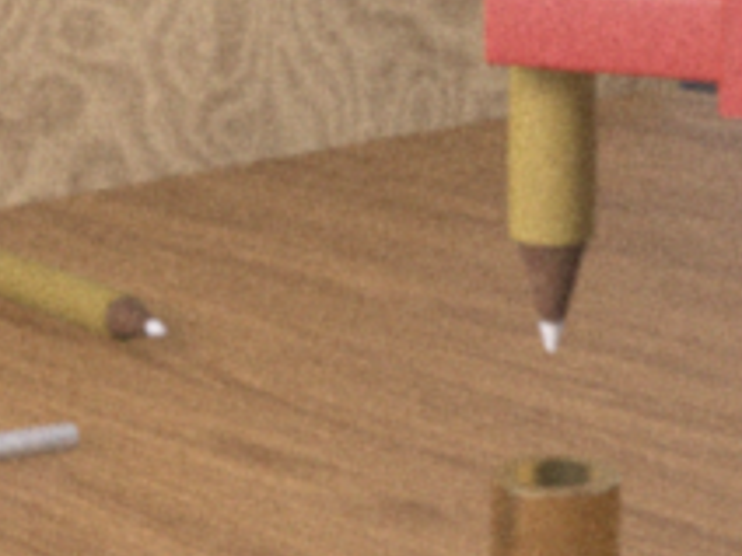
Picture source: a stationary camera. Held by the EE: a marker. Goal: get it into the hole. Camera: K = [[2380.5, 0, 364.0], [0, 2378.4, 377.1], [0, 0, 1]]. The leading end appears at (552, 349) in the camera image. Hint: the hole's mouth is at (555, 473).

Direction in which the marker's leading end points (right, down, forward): [0.02, 0.96, 0.28]
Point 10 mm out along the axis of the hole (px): (555, 429)
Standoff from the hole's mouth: 28.1 mm
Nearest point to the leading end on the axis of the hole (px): (555, 348)
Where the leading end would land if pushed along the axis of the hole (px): (551, 475)
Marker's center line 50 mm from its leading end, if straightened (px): (553, 116)

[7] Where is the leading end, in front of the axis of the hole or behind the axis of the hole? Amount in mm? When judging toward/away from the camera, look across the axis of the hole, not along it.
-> Unclear from this view: probably between 10.0 mm in front and 1.0 mm behind. A closer look or another angle would help.
